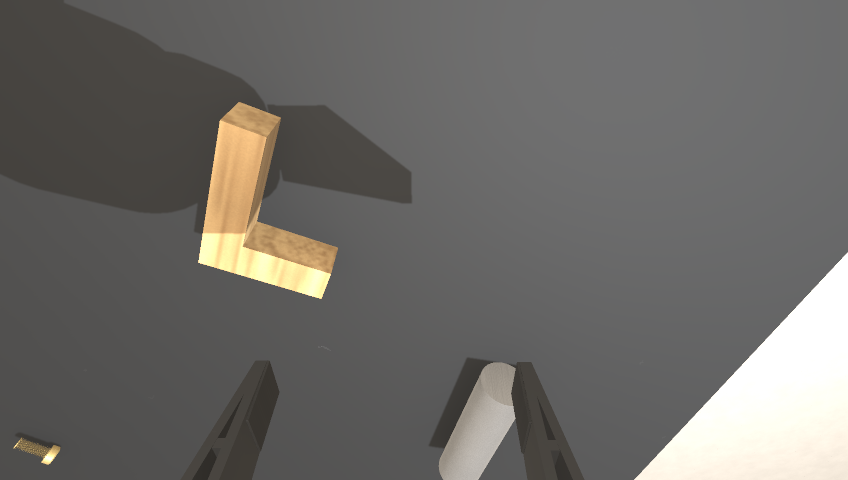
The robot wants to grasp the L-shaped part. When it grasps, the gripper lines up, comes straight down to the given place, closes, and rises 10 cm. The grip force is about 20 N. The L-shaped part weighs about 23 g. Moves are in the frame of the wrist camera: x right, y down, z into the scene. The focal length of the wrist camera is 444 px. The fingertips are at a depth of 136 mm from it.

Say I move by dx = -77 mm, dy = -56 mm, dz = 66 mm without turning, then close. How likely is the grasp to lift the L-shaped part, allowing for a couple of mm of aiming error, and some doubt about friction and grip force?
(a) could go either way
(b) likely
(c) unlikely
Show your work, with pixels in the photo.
Open fingertips: (155, 208) and (315, 209)
Their height above the table: 5 mm
Way in: clear.
The fingers overlap it by 15 mm from their tips.
Width at the pads: 23 mm
Once gripped, the pads press on it head-on.
Weight: about 23 g
Center of mass: (257, 219), 10 mm horizontally from the middle of where it's gripped
The pads can hold that.
Answer: b
